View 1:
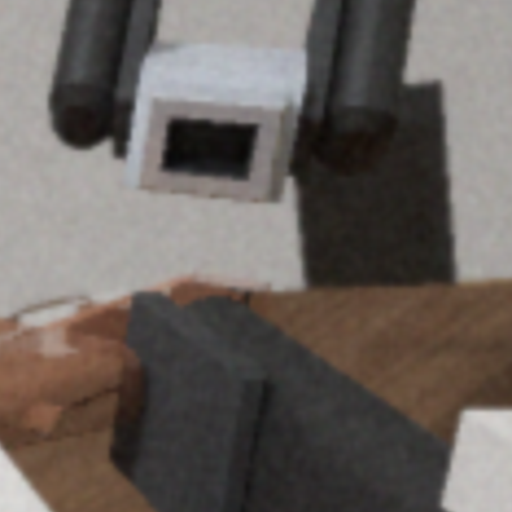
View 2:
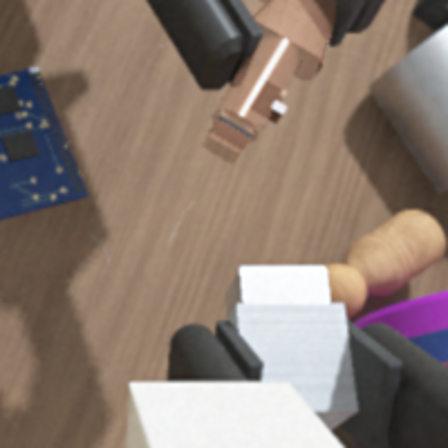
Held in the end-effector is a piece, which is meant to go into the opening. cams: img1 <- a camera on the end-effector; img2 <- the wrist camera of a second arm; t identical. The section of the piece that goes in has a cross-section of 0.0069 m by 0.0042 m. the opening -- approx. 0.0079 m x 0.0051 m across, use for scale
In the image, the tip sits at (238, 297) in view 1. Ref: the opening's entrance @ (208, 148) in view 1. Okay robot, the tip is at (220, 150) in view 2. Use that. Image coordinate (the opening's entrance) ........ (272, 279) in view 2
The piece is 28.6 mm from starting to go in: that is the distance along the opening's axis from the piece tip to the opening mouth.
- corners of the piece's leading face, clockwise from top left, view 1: (209, 273), (270, 282), (268, 321), (207, 311)
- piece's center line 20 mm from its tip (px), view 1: (98, 350)
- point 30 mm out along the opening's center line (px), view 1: (193, 223)
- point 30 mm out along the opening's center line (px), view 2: (256, 121)
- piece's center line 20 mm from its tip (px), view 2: (266, 73)
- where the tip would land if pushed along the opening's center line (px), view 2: (233, 296)
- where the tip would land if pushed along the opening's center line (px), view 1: (246, 215)
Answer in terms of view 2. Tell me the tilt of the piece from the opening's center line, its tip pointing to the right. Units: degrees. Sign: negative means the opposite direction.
-28
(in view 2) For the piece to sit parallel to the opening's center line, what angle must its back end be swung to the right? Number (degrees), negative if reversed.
-28
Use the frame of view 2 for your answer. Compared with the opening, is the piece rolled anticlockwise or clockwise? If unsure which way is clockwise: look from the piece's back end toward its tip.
anticlockwise
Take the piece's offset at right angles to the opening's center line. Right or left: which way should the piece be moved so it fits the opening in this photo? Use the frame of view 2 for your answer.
right
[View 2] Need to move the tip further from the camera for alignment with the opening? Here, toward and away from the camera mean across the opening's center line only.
no
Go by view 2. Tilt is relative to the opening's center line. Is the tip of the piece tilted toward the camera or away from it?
toward
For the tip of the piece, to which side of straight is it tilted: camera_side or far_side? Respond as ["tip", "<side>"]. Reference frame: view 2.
["tip", "camera_side"]
